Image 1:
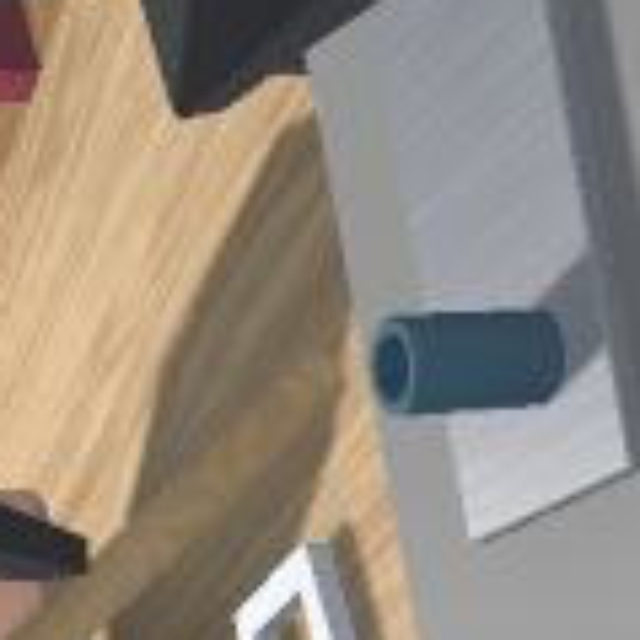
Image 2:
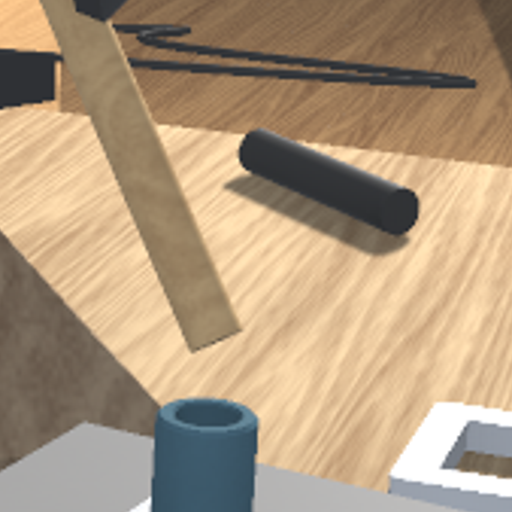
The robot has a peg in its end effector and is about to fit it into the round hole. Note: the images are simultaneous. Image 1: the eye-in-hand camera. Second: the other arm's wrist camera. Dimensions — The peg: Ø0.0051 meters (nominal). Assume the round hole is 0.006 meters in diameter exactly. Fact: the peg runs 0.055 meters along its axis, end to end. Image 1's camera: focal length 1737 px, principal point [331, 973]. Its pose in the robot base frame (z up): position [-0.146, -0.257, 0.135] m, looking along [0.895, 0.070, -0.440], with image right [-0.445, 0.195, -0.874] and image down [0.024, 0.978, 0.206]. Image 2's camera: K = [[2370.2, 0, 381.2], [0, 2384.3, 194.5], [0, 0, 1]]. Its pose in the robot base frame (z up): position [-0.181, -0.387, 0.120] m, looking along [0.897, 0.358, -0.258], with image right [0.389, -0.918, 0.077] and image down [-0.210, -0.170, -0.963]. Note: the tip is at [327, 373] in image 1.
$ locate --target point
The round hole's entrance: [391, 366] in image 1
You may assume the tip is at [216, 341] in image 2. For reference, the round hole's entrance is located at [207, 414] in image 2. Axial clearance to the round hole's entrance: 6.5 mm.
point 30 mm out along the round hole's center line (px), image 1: [95, 384]
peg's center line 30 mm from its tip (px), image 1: [104, 585]
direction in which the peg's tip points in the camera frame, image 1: [0.66, -0.71, 0.23]
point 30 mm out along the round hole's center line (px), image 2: [228, 81]
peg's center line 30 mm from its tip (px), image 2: [83, 30]
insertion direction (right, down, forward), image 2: [-0.08, 0.96, 0.26]
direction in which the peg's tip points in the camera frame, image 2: [0.40, 0.91, -0.08]
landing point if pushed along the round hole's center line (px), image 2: [212, 411]
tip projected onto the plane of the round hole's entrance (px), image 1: [387, 369]
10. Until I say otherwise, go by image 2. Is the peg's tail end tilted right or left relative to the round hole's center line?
left
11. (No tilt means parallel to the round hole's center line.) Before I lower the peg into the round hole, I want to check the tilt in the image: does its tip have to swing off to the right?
No
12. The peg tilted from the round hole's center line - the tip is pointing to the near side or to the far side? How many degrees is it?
near side, 22°
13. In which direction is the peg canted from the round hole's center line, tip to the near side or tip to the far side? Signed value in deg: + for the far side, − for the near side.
-22
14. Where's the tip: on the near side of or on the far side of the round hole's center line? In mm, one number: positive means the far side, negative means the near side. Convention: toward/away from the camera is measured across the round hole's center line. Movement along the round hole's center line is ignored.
+0.7
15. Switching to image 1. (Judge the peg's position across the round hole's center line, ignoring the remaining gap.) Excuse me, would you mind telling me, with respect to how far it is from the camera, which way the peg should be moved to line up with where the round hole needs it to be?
Nearer the camera
